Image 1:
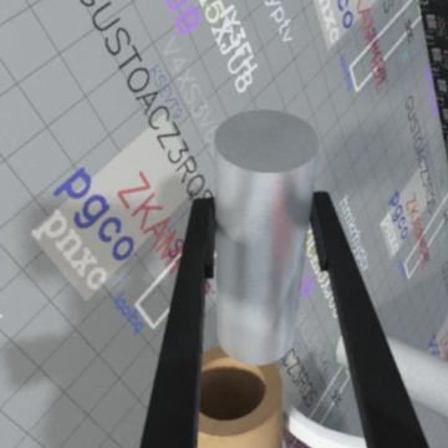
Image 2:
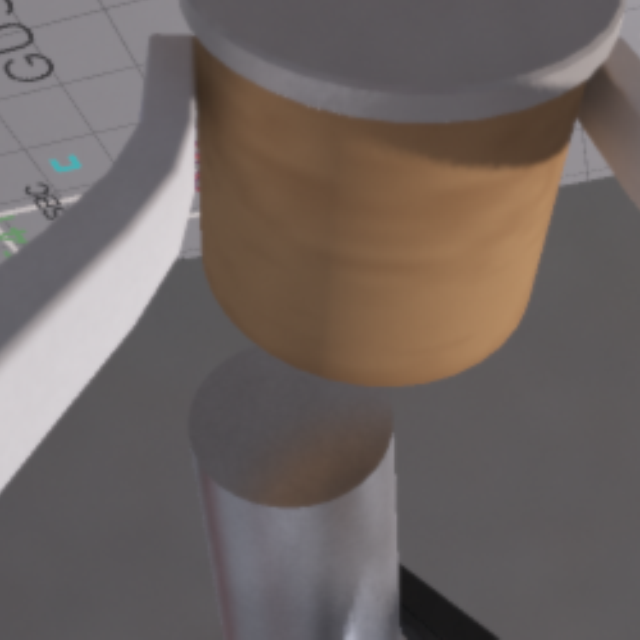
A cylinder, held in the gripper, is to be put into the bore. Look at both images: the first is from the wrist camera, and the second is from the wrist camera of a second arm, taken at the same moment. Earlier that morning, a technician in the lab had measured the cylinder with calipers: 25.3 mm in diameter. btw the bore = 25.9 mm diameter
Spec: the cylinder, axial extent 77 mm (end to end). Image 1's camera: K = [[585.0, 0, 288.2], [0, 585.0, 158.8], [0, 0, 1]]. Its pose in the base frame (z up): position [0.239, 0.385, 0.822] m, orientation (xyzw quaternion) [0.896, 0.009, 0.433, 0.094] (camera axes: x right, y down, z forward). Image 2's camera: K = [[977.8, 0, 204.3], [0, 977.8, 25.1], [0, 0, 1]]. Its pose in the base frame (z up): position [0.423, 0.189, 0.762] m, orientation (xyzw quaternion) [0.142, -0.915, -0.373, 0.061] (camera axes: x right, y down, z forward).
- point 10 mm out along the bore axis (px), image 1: (227, 366)

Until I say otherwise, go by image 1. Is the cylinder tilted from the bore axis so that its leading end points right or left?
left

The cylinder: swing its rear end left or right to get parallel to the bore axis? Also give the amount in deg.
left, 2°
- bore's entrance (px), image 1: (228, 387)

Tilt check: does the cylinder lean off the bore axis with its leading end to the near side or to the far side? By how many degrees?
far side, 9°

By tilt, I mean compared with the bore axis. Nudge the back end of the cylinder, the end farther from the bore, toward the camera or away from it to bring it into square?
Away from it
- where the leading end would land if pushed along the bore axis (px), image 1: (257, 381)
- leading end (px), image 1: (256, 330)
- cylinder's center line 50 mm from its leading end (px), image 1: (262, 220)
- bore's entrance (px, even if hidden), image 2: (363, 244)
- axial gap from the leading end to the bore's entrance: 24.2 mm
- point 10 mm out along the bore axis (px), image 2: (357, 301)
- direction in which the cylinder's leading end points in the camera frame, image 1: [-0.07, 0.78, 0.63]

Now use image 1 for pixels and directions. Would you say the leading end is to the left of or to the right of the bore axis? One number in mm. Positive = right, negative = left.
10.0

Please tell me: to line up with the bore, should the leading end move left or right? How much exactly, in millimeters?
left, 10.0 mm
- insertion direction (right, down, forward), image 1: [-0.01, 0.87, 0.49]
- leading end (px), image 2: (289, 416)
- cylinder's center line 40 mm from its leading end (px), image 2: (309, 613)
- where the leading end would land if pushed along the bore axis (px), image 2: (296, 287)

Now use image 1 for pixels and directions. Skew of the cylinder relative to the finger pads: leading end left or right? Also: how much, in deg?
left, 4°

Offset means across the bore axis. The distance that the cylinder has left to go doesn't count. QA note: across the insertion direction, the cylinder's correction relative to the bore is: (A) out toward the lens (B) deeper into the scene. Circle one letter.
A

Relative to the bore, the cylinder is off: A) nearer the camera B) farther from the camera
B
